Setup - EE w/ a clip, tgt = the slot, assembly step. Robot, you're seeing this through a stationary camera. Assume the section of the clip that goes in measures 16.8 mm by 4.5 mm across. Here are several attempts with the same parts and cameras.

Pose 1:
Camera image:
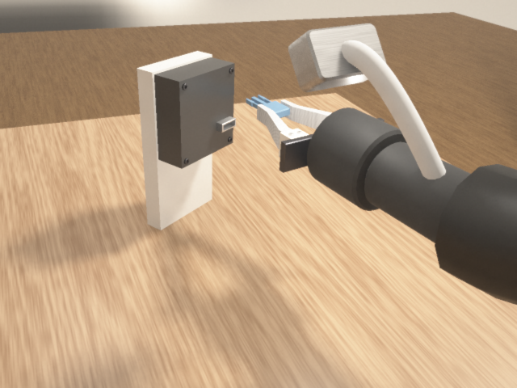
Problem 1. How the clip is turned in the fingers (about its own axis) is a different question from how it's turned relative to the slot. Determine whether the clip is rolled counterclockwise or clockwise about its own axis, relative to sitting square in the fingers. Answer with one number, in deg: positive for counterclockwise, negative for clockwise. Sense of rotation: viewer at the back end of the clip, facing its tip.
+5.4

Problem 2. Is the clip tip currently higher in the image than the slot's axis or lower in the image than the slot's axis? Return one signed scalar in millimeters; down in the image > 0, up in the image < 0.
-29

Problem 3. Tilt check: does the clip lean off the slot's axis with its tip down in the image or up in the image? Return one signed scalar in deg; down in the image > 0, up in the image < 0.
-8.6

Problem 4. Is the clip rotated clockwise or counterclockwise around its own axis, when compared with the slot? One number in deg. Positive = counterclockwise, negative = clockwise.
+5.4

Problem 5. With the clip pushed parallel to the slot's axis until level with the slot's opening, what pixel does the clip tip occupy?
(248, 97)

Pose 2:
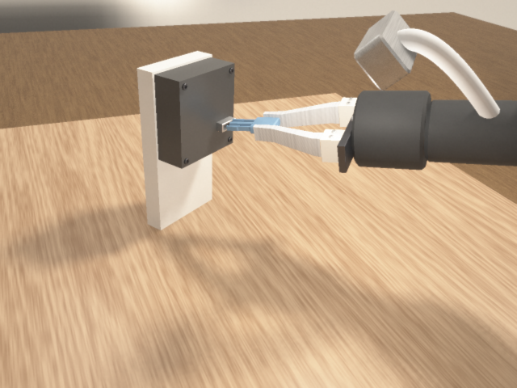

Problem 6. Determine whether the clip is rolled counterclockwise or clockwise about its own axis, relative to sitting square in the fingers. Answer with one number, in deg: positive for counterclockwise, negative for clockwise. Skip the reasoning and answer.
0.0

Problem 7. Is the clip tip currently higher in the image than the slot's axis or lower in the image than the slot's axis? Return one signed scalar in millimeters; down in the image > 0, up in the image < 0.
-1

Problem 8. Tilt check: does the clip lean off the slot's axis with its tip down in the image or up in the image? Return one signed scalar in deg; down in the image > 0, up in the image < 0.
+14.3

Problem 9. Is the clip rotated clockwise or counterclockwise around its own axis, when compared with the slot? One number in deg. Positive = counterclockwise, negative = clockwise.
+8.8

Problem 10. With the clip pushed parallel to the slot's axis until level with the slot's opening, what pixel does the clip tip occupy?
(227, 123)

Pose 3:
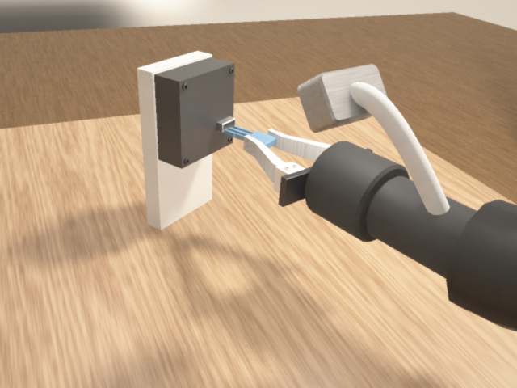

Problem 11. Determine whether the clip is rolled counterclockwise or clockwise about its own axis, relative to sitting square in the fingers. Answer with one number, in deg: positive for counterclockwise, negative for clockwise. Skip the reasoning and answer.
-0.4

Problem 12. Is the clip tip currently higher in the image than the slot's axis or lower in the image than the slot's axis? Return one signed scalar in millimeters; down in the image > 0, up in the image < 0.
+4

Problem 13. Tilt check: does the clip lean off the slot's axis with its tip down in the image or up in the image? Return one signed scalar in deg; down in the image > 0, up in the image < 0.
-1.0

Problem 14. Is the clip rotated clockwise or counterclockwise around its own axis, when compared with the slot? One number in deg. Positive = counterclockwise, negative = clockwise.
-2.1

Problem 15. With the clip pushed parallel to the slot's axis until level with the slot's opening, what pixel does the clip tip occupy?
(229, 129)

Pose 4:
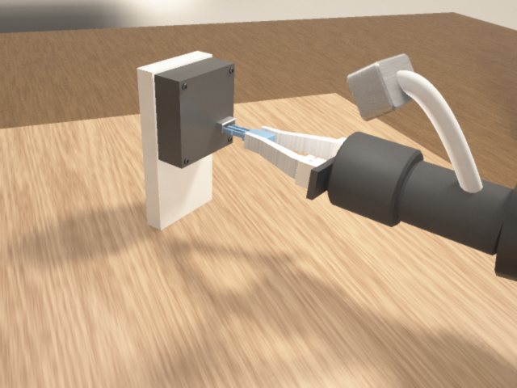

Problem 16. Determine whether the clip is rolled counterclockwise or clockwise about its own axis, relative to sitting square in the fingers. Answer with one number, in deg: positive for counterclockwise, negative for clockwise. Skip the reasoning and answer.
-0.1

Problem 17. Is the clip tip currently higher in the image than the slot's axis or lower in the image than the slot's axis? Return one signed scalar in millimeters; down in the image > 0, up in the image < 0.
+3

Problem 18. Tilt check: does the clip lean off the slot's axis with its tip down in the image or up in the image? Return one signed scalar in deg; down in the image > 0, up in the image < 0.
+1.1

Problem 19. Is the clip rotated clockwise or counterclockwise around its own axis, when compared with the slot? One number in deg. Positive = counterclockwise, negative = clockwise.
-5.0

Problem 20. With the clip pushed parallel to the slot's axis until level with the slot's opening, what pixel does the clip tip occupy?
(226, 127)

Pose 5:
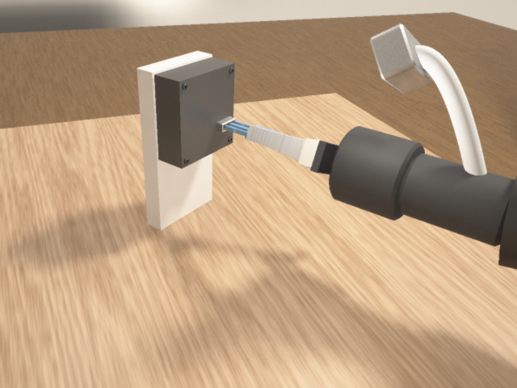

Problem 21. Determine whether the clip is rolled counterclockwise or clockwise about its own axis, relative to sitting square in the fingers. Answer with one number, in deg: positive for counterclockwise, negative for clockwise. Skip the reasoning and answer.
+25.1

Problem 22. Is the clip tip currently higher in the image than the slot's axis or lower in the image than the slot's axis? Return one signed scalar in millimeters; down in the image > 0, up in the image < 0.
0

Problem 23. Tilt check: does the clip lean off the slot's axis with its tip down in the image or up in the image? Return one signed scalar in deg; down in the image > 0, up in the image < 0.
0.0

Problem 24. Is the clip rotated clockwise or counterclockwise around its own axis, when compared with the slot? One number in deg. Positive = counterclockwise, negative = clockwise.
0.0

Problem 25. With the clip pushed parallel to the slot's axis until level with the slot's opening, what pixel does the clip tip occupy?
(229, 124)

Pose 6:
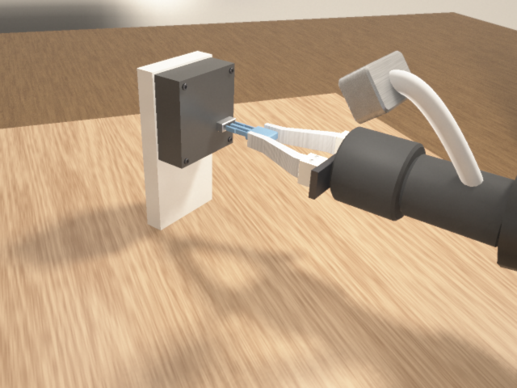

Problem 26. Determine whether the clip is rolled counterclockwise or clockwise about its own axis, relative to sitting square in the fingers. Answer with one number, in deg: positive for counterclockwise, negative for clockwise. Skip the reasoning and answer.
0.0

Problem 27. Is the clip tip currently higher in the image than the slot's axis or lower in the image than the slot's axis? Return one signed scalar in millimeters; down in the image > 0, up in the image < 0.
0

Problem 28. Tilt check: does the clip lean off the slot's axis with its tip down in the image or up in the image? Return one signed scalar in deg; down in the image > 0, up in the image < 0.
0.0

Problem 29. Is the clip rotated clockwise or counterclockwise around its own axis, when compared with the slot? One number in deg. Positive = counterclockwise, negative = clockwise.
0.0

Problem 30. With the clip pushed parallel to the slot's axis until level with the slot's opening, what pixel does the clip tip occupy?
(229, 125)

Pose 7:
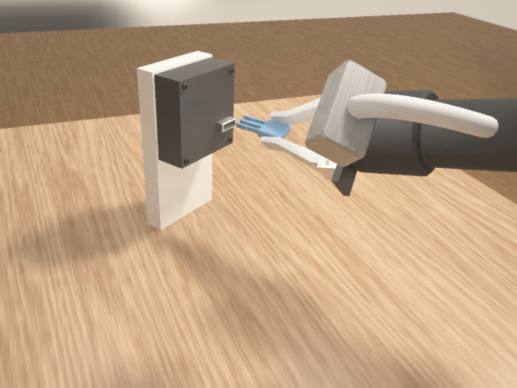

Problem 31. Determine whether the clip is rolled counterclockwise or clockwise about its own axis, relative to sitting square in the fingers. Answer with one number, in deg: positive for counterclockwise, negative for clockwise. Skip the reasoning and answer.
-26.1

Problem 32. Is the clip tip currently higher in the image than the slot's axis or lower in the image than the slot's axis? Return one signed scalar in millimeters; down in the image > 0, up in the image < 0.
-7

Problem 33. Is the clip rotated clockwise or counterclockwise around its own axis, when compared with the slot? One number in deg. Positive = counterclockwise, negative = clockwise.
+12.1

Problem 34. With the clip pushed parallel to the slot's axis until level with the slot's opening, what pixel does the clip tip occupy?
(229, 117)

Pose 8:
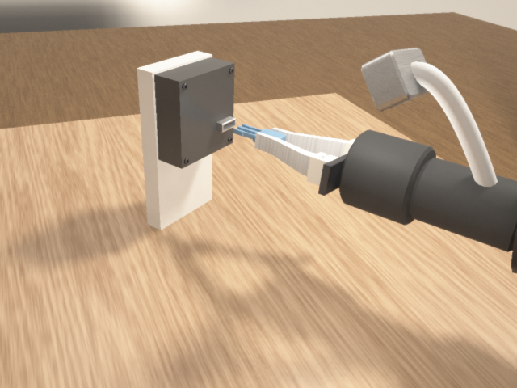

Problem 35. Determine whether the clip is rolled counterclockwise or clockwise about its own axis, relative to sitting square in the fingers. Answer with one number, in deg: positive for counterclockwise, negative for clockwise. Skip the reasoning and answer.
+8.2

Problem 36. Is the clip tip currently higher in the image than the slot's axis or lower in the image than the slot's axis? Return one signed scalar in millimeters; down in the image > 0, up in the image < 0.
0

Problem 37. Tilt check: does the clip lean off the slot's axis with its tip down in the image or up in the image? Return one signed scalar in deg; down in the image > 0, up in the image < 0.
0.0

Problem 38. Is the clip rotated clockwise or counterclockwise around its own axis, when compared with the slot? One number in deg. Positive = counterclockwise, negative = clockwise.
0.0

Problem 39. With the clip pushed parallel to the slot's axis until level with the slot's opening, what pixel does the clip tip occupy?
(229, 125)
